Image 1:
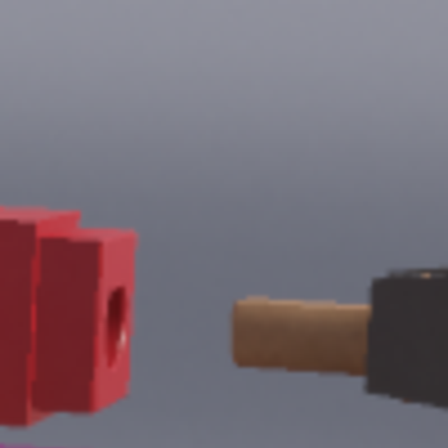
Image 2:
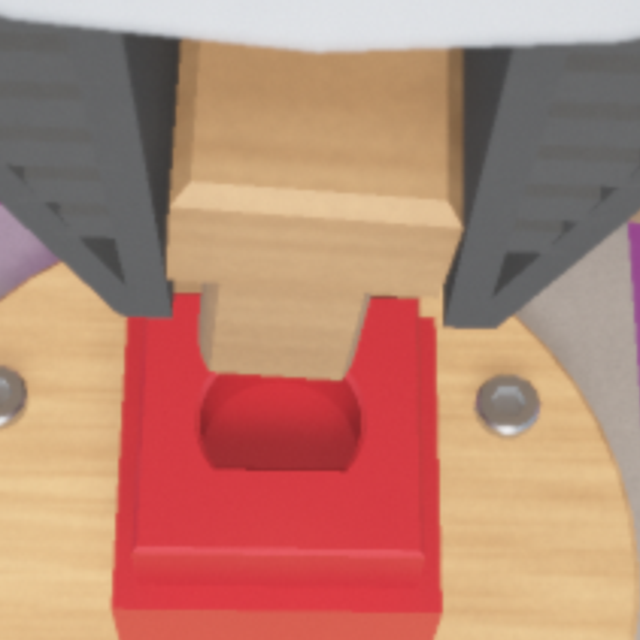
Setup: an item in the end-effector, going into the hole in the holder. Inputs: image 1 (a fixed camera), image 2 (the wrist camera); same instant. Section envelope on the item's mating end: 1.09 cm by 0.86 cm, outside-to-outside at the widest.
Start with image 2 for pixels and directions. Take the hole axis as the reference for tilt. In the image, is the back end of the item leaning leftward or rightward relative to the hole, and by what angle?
Rightward, 4°
